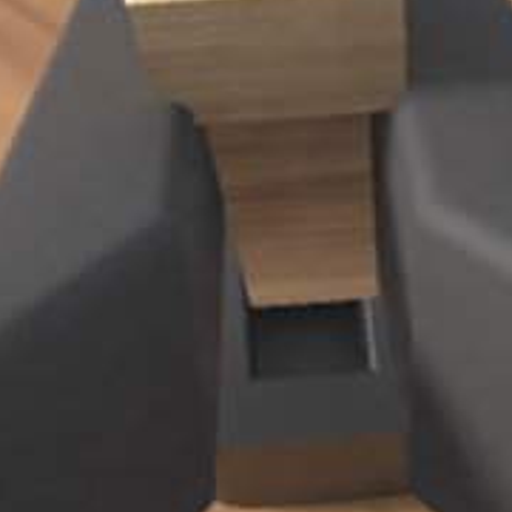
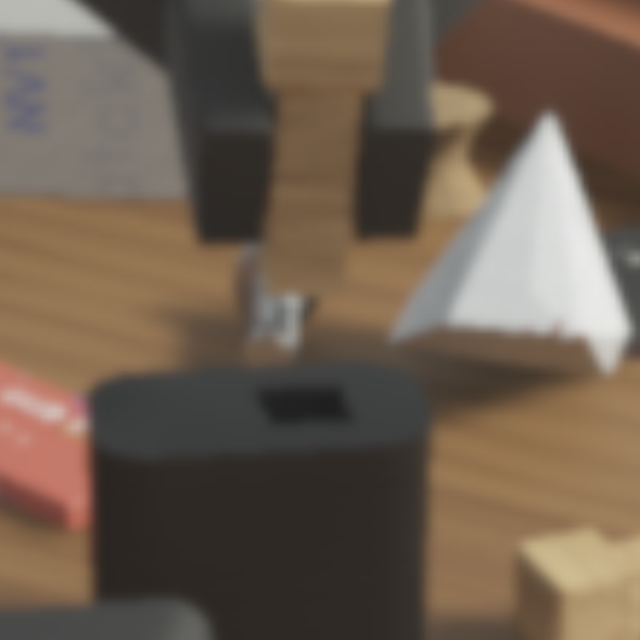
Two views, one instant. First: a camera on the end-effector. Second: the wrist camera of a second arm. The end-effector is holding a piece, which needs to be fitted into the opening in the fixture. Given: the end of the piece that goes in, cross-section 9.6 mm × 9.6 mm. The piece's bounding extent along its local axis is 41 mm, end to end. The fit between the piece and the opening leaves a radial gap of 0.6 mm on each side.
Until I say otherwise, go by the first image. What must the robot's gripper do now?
Swing the piece's rear end 2.8° to the right and 5.6° nearer to the camera, pivoting on its tip. Shift the piece 1 mm to the left. Then push it straight in.
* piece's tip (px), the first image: x=311, y=247
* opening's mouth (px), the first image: x=307, y=316
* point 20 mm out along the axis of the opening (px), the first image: x=303, y=237
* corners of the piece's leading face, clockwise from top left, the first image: x=249, y=199, x=367, y=189, x=376, y=296, x=251, y=306
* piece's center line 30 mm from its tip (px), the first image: x=278, y=13
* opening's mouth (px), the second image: x=303, y=402
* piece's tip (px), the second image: x=301, y=278
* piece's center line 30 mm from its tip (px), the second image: x=318, y=55
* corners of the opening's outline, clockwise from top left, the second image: x=256, y=386, x=339, y=382, x=352, y=418, x=266, y=423
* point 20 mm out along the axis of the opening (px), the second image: x=305, y=257
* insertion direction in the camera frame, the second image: [-0.07, 0.90, 0.43]
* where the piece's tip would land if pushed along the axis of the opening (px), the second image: x=299, y=403
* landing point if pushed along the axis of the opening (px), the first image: x=312, y=314

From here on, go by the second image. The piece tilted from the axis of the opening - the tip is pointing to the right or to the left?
left

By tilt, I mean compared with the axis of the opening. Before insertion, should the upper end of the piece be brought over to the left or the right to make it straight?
left
